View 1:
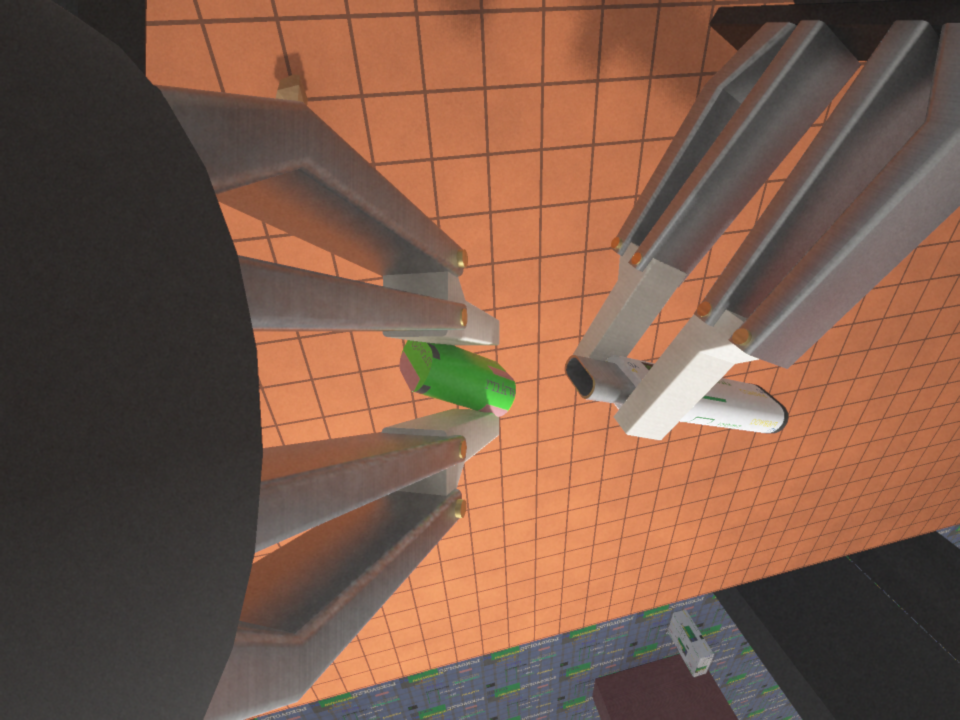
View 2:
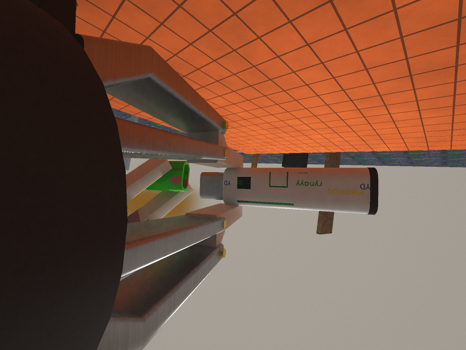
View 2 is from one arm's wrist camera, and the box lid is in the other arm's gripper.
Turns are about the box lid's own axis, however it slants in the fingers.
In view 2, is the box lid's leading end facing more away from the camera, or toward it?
toward
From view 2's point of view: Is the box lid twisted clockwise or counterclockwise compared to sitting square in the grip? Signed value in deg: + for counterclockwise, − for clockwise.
27
